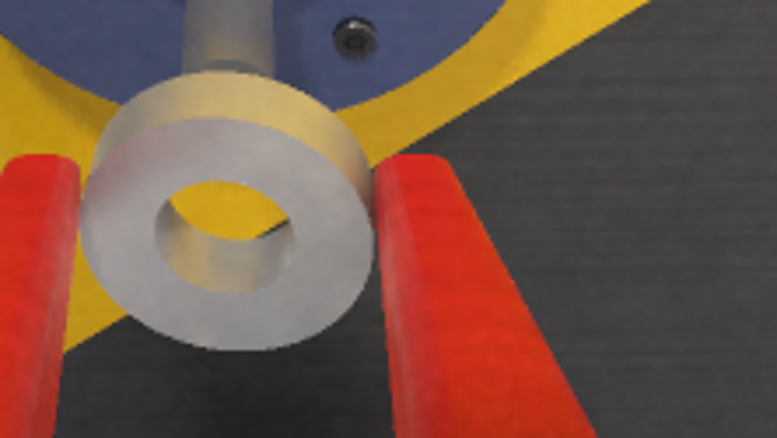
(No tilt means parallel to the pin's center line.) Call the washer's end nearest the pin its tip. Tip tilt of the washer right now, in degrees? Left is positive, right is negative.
-6°
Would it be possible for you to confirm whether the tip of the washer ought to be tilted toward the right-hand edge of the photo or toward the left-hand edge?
It ought to be tilted toward the left-hand edge.
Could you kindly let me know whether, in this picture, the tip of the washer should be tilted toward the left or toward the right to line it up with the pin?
The tip should be tilted toward the left.
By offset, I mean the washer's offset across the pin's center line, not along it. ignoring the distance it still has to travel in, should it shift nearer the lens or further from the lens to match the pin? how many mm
nearer the lens, 4.8 mm
